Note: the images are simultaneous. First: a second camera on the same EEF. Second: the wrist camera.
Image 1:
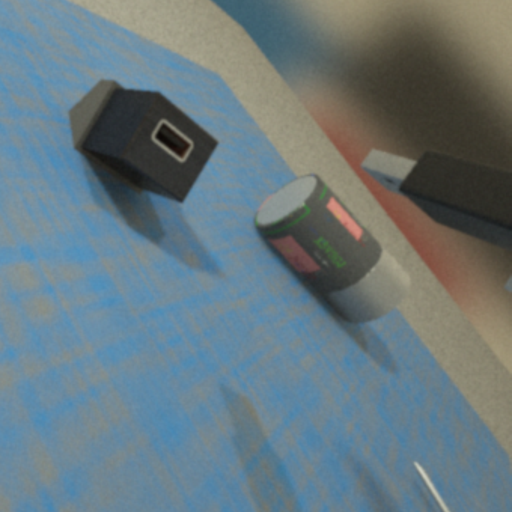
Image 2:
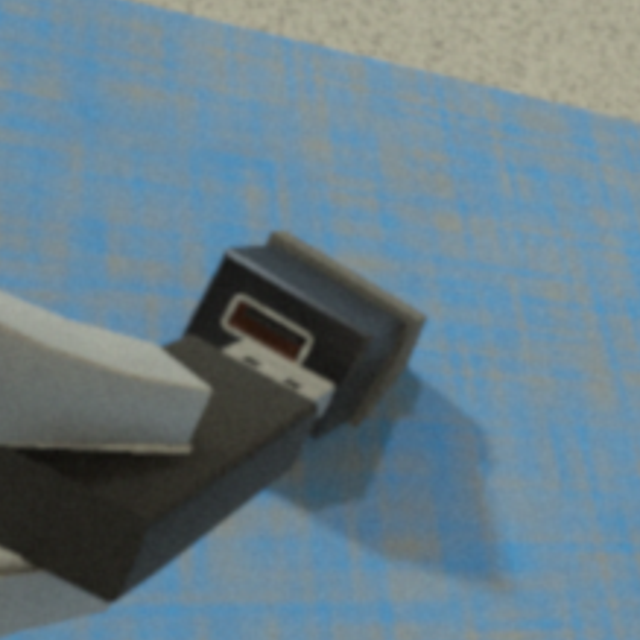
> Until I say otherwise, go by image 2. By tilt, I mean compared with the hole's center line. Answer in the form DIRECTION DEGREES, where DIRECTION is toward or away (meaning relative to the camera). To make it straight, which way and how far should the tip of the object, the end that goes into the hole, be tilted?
away 6.5
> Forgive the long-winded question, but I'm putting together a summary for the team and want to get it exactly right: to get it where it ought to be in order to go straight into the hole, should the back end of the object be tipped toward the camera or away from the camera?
Toward
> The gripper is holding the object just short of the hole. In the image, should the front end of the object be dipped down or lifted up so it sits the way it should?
down
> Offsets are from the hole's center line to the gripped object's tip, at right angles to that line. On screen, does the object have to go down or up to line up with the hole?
Up
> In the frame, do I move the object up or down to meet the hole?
up
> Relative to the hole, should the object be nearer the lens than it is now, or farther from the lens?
Farther
